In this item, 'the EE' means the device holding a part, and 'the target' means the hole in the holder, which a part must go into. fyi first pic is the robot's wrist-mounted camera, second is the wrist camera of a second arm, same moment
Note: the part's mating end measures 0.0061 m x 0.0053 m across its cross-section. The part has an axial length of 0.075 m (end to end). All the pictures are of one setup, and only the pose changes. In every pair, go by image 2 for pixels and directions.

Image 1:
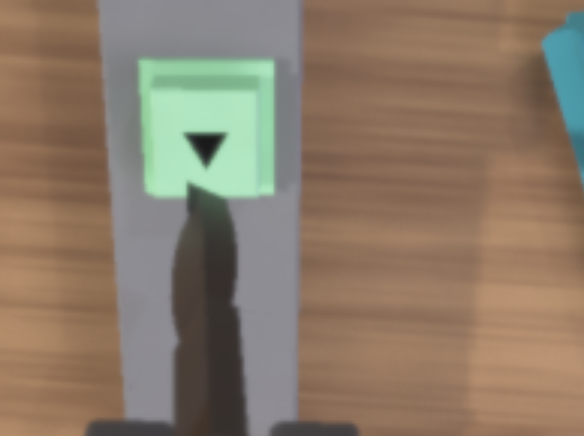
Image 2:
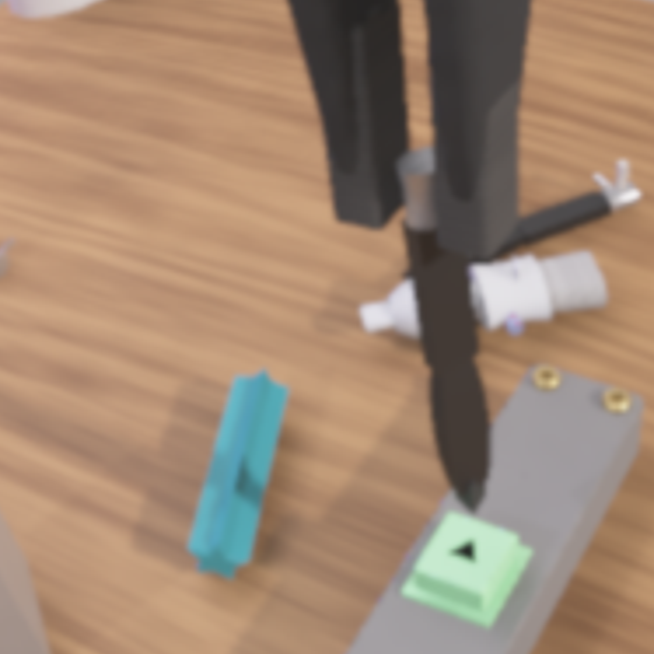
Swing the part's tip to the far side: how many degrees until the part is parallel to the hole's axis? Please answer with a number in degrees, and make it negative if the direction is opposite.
2

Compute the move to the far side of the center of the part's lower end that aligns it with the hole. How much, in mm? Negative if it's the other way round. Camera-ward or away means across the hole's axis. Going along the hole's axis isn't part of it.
-3

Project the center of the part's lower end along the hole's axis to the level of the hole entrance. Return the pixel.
(474, 538)

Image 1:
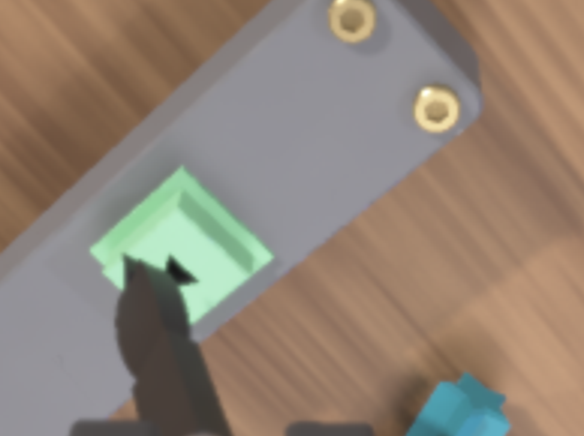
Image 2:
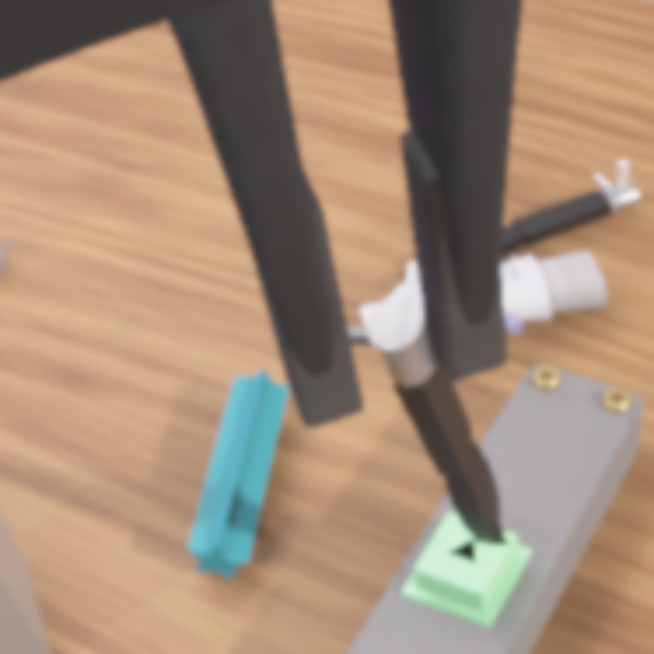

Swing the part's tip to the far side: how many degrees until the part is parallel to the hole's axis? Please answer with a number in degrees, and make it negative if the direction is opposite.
-16

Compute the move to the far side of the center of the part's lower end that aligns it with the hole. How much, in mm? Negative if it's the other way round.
3

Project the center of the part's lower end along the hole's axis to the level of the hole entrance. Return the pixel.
(495, 563)

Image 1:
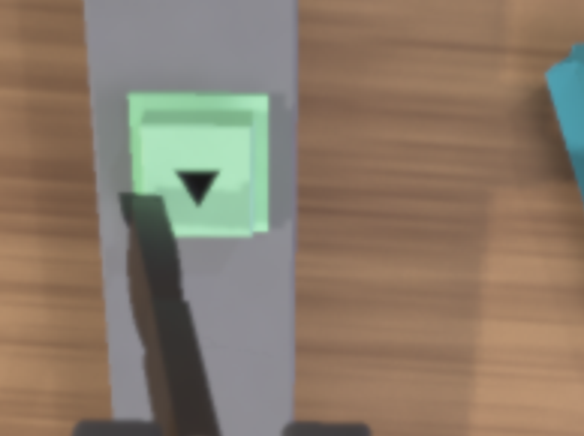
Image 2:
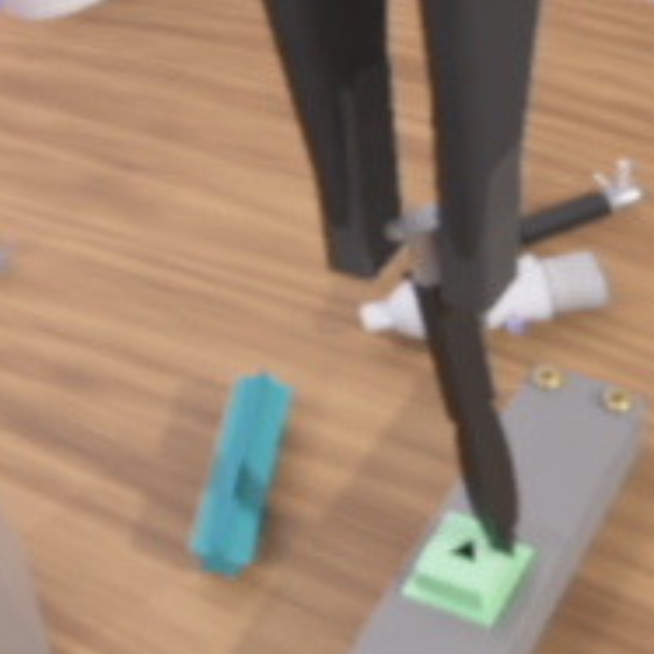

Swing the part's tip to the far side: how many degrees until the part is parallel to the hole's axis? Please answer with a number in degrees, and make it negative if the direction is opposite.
5

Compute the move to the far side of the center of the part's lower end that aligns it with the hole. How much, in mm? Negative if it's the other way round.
1

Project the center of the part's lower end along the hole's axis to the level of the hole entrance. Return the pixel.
(507, 555)

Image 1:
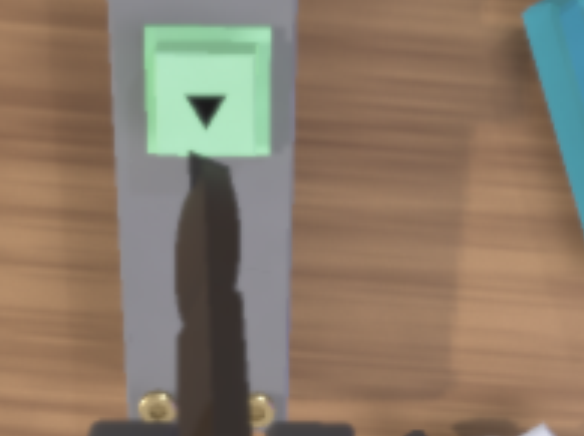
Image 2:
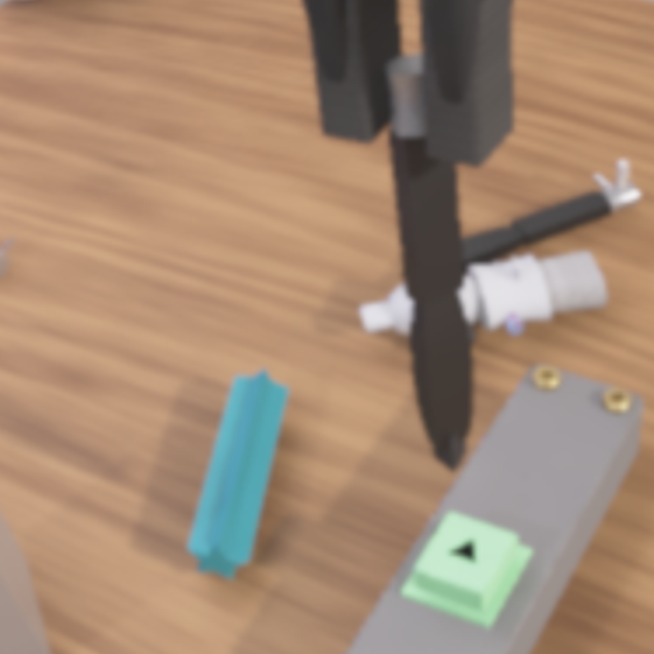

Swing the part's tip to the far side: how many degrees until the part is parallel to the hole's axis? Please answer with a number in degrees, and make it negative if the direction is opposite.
6

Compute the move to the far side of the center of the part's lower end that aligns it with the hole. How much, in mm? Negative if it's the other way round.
0

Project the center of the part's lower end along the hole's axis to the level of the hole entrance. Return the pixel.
(458, 552)
